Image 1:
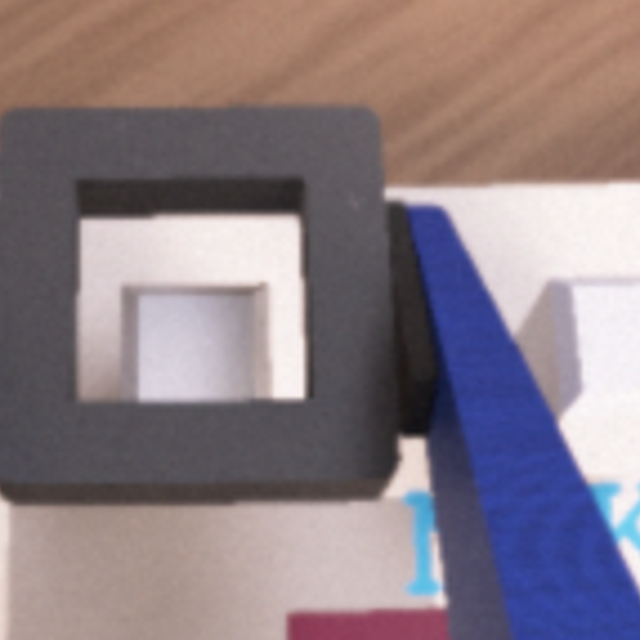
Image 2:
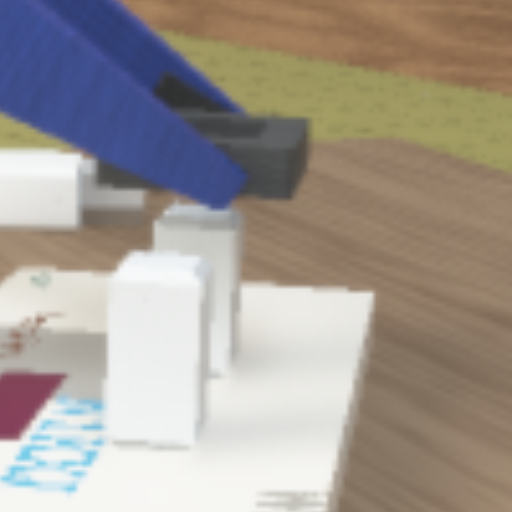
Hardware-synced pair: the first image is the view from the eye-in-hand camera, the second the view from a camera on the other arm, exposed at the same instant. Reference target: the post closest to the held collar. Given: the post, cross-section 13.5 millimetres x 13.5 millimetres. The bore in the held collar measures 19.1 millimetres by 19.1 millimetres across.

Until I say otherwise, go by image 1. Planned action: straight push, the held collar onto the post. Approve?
Yes. It's lined up and straight, so push it straight on.
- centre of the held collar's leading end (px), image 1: [190, 320]
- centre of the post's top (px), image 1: [196, 348]
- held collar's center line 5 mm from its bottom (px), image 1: [190, 300]
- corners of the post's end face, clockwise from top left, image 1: [139, 295], [251, 294], [254, 402], [139, 403]
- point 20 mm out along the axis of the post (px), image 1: [196, 266]
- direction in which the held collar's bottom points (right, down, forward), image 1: [0.01, 0.46, 0.89]
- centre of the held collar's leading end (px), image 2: [204, 176]
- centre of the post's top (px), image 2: [199, 210]
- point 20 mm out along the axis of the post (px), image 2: [204, 92]
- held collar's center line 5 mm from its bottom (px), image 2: [206, 146]
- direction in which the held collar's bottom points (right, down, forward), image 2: [-0.05, 0.98, 0.20]
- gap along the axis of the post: 5.9 mm
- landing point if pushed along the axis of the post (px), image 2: [203, 210]
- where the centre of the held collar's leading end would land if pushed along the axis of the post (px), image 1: [190, 342]
